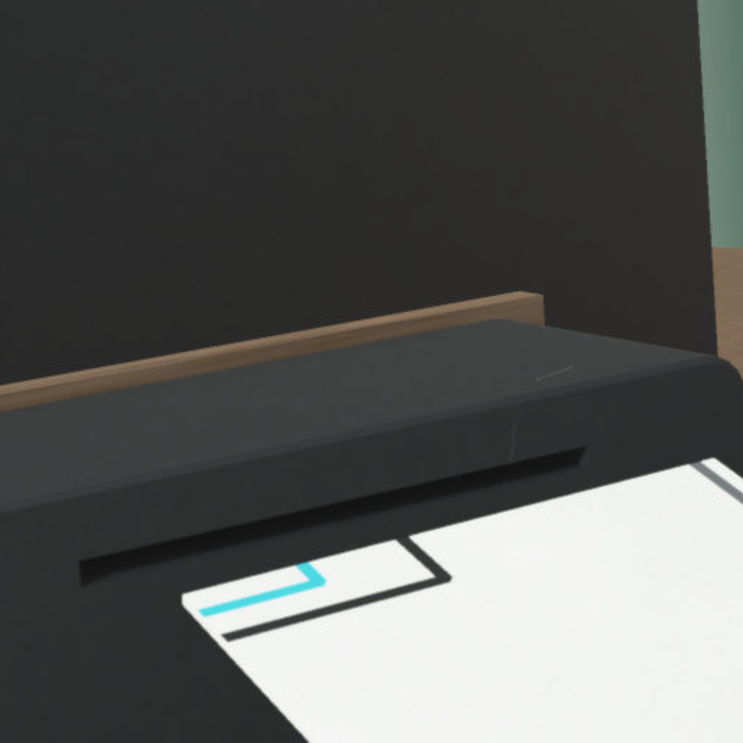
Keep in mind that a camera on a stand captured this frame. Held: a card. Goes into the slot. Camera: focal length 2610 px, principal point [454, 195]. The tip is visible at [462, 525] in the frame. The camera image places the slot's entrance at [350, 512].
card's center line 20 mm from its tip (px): [593, 639]
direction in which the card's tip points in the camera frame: [-0.52, -0.36, 0.77]
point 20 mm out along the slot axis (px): [473, 549]
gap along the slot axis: 1.8 cm
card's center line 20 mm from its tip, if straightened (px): [604, 567]
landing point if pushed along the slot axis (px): [350, 492]
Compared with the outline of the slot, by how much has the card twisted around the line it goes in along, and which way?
Anticlockwise, 2°.
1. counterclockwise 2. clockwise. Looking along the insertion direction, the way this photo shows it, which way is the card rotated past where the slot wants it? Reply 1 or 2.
1
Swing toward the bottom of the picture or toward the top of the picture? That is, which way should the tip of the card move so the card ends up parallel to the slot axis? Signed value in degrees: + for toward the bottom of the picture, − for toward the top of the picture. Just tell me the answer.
17
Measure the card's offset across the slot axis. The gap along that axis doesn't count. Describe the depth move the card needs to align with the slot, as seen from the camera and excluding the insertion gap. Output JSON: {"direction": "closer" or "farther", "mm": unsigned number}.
{"direction": "farther", "mm": 1}
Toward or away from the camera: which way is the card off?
Toward the camera
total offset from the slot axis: 0.2 cm
